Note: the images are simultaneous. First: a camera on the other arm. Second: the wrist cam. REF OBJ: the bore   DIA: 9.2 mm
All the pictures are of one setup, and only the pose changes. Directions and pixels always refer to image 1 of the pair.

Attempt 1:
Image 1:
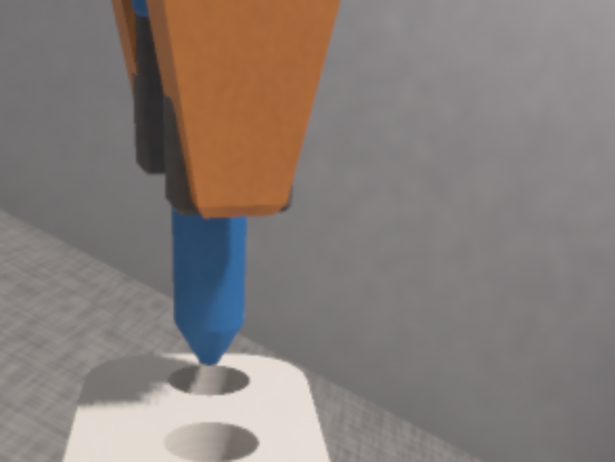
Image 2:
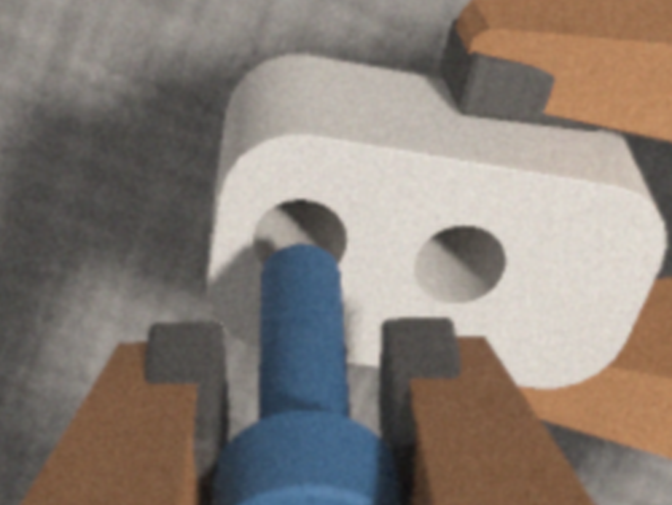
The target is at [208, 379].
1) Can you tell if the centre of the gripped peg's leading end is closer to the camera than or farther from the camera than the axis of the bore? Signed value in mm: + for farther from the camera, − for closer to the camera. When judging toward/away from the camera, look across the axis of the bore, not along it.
0
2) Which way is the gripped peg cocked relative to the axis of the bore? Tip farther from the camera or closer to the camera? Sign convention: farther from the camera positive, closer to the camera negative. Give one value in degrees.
0

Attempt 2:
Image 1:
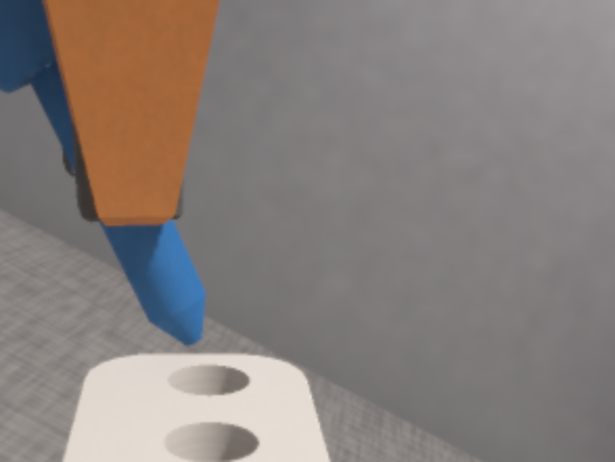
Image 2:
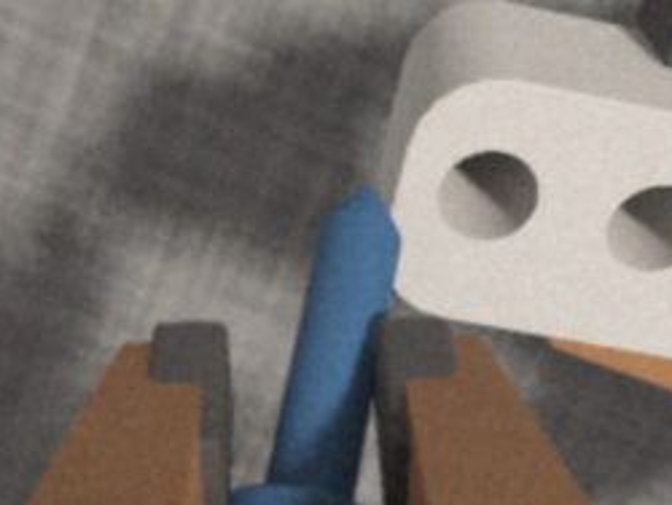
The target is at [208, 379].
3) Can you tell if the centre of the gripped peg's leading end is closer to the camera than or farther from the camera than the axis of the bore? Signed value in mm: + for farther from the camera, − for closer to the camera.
11
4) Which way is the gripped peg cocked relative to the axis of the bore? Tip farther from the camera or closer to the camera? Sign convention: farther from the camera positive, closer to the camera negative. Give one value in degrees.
-4

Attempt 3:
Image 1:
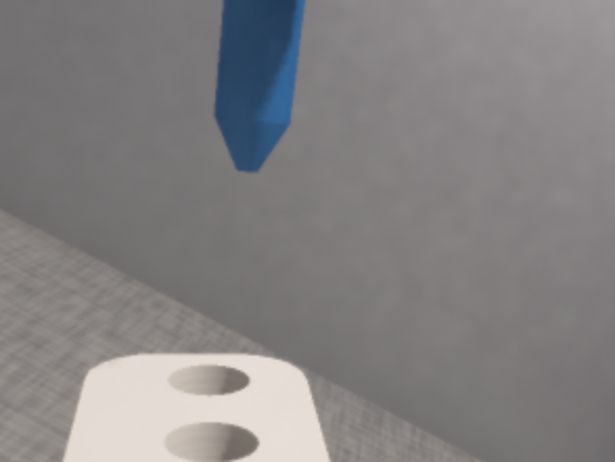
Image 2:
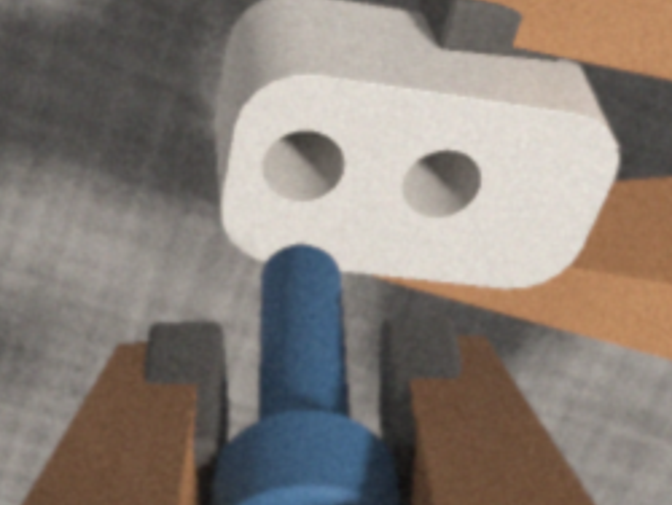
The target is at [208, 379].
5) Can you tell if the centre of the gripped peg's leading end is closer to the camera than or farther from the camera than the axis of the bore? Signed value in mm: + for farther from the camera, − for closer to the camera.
3
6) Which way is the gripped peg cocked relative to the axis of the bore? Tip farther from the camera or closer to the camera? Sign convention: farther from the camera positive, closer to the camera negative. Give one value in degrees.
-6

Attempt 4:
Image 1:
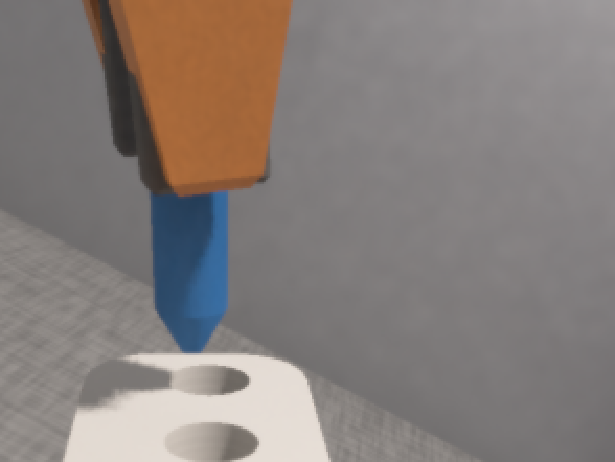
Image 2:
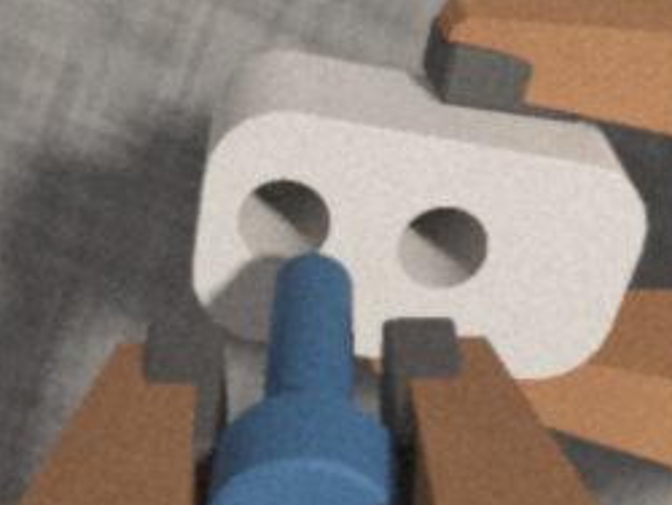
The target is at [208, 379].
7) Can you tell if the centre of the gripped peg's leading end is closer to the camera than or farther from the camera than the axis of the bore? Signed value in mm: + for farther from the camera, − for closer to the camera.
-3
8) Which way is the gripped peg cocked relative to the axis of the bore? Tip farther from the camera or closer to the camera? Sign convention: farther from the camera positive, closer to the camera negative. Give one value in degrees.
-2

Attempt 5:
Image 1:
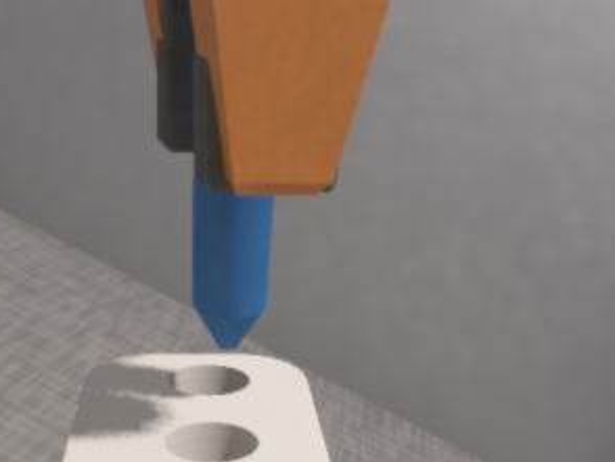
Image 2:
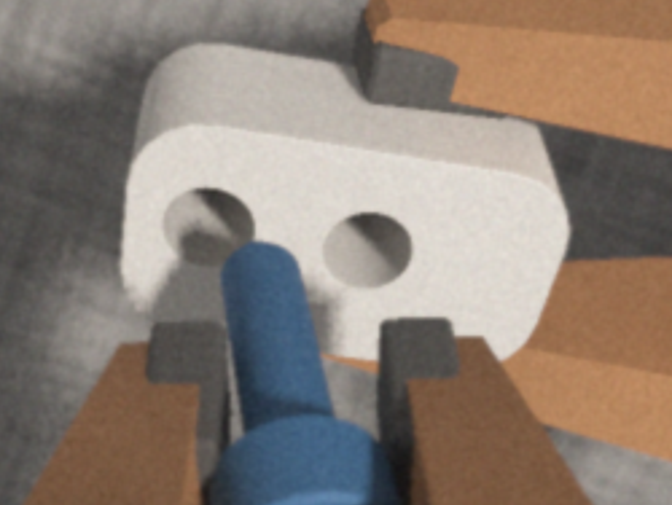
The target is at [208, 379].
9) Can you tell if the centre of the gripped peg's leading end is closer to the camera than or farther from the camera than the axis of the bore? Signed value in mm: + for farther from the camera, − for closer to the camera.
-4
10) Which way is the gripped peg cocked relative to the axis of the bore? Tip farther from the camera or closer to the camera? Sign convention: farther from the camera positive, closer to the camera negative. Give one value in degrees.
7

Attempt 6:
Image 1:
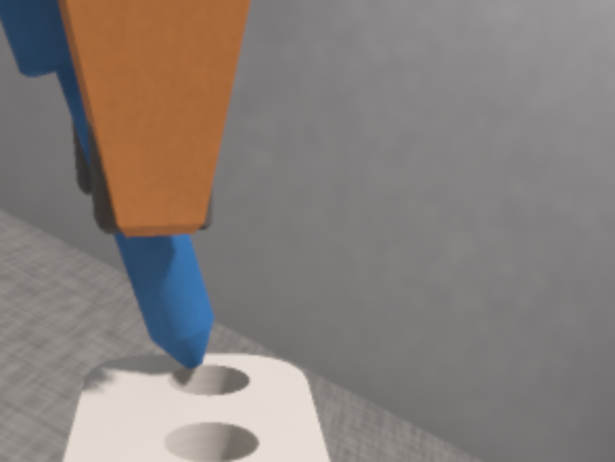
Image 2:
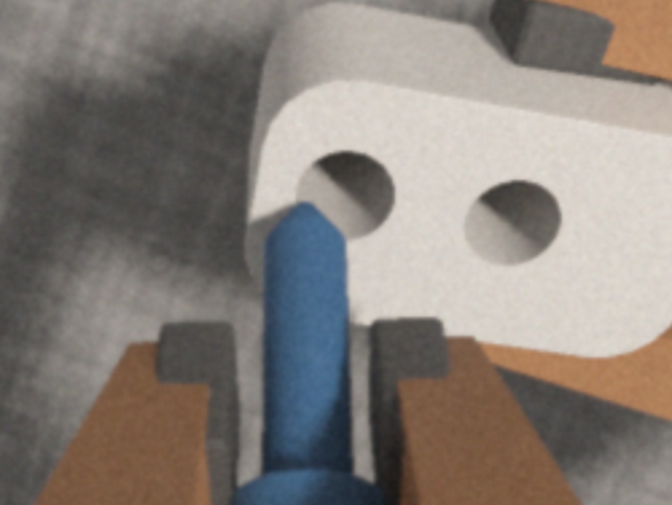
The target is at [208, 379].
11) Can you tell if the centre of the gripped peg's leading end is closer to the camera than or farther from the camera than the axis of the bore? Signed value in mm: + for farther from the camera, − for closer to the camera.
3
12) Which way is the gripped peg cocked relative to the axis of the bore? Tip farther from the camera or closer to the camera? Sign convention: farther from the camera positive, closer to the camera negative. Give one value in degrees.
3
